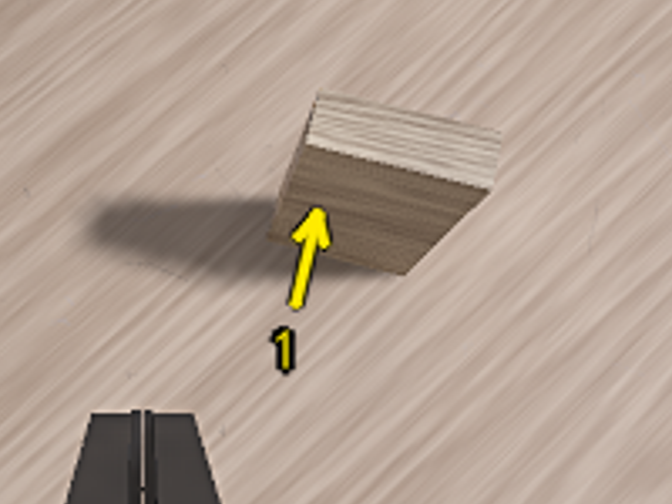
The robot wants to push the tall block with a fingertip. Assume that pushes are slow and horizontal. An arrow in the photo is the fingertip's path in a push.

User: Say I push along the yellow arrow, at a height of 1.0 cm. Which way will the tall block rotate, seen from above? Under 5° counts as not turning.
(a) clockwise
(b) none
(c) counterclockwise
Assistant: a
